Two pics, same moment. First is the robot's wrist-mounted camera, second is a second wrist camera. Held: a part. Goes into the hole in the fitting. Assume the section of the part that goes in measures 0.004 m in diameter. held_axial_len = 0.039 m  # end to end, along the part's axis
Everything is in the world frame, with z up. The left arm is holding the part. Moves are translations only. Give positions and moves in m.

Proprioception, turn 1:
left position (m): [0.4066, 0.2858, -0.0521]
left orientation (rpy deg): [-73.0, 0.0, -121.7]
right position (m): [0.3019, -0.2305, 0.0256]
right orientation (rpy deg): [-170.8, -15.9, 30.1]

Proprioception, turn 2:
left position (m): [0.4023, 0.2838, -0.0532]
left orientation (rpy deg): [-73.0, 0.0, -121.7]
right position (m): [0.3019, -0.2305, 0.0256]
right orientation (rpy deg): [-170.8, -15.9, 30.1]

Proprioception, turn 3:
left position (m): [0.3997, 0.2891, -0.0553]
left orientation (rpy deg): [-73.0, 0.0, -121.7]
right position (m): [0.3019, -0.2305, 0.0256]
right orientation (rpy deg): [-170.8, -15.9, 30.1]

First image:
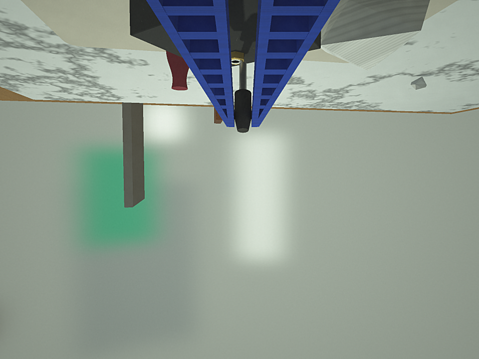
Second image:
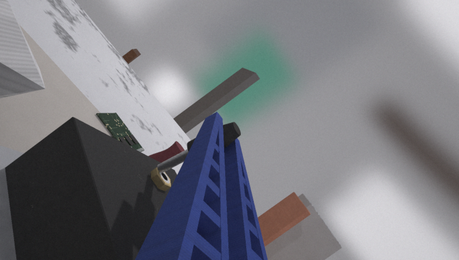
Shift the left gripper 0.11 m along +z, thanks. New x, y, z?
[0.3997, 0.2891, 0.0547]
